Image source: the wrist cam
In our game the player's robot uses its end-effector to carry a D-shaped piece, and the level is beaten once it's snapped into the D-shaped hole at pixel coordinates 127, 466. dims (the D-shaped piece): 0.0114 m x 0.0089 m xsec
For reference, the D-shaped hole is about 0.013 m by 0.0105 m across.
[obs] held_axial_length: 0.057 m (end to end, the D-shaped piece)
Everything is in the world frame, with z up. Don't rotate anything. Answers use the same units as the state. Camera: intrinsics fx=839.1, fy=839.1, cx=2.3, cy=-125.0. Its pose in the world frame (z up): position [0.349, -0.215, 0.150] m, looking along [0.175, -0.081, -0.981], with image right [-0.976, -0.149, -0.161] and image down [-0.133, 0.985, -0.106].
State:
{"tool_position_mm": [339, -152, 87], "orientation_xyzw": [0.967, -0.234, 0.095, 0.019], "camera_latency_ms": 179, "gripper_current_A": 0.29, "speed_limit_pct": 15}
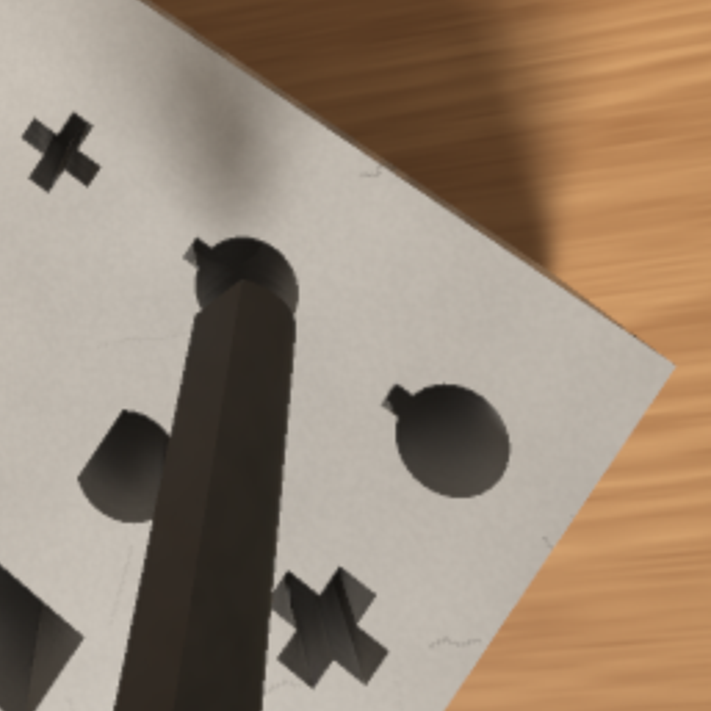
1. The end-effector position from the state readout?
[339, -152, 87]
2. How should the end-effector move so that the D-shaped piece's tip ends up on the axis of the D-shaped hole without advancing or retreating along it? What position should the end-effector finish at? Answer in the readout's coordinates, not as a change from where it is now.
[349, -128, 87]
